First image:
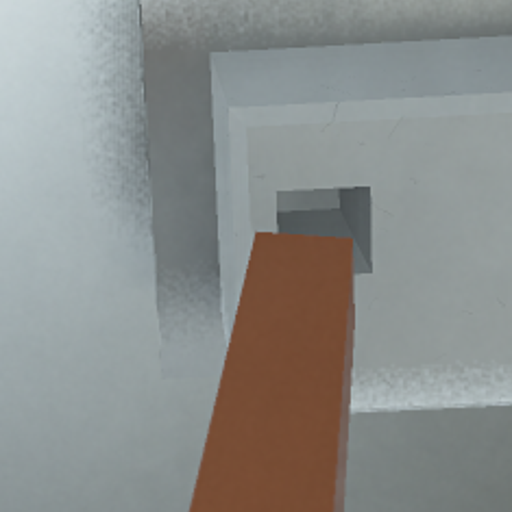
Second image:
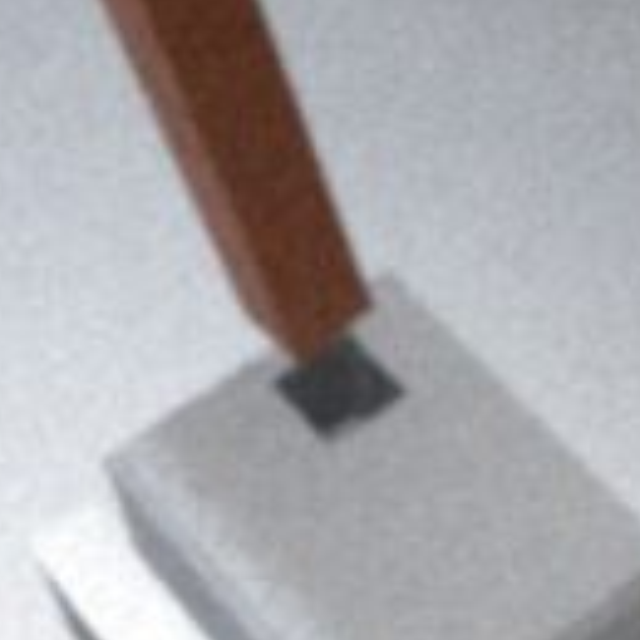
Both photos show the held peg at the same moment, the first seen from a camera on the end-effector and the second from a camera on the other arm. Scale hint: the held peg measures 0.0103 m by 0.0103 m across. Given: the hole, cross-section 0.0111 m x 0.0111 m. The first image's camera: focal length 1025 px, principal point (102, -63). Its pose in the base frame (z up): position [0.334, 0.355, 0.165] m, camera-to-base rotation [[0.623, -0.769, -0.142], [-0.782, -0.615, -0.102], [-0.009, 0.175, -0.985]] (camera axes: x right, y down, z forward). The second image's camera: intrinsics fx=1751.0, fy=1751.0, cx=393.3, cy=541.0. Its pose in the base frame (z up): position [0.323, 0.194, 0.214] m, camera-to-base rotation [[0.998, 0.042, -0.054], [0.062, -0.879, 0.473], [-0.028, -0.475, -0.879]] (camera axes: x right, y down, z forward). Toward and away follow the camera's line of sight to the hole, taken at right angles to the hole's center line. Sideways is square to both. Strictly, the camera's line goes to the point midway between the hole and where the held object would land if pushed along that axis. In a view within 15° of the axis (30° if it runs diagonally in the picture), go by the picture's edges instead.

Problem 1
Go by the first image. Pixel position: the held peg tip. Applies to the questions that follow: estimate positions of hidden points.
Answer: (305, 276)

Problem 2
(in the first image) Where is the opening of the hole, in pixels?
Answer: (324, 232)

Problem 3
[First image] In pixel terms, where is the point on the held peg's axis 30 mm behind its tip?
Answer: (275, 485)

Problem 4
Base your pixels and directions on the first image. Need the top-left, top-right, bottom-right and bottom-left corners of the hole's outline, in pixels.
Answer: (276, 191), (370, 186), (372, 273), (279, 278)

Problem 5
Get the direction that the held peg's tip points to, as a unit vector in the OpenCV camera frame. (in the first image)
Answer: [0.26, -0.26, 0.93]

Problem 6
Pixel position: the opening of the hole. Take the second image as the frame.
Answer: (339, 387)

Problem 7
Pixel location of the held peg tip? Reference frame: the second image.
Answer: (309, 313)

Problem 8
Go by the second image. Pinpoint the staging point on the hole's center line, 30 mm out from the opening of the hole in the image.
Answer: (321, 215)

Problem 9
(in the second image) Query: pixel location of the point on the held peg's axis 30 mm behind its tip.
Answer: (218, 92)

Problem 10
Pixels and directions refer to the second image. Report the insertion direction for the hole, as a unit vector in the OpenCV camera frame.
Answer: [0.03, 0.48, 0.88]

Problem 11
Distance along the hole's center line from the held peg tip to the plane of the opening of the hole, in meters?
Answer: 0.010 m

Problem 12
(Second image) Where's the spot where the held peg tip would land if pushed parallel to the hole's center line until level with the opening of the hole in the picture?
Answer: (316, 364)

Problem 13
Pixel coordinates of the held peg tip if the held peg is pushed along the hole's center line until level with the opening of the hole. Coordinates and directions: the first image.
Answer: (289, 235)

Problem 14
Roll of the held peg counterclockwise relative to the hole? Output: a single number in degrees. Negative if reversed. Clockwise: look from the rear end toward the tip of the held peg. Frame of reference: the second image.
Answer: 1

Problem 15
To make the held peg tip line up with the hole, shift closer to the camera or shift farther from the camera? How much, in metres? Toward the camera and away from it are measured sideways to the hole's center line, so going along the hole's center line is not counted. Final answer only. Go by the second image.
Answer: Closer, 0.003 m

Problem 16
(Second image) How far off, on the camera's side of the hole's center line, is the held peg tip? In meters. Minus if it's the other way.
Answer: -0.003

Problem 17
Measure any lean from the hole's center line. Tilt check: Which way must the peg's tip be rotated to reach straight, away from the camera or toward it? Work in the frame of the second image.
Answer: The tip must be rotated 11° away from the camera.

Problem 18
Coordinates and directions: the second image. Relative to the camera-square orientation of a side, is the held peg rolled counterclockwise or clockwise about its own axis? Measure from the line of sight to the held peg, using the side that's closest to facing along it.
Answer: Counterclockwise

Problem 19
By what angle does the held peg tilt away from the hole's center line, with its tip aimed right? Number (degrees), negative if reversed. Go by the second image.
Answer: 12
